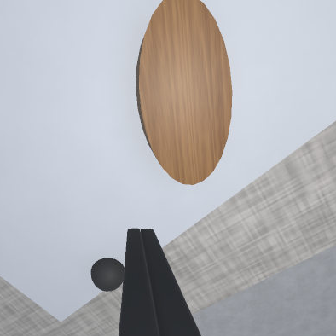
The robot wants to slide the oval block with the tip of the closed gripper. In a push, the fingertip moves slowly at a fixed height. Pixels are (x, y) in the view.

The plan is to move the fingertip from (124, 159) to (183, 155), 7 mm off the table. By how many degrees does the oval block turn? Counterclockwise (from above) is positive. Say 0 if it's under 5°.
24

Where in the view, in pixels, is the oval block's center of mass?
(180, 100)

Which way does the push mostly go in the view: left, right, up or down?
right
